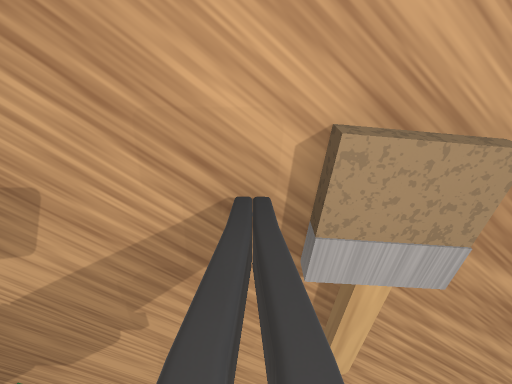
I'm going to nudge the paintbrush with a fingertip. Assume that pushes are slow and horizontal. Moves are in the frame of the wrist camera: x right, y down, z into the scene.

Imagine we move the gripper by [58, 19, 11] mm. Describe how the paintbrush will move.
It slides along with almost no turn.
